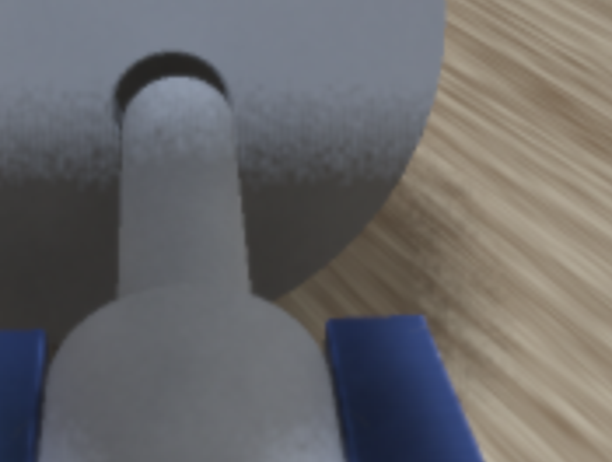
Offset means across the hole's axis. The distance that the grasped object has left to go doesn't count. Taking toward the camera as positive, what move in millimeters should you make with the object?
1 mm

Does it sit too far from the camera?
Yes.

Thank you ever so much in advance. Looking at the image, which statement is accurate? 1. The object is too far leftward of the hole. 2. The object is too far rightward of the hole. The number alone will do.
2
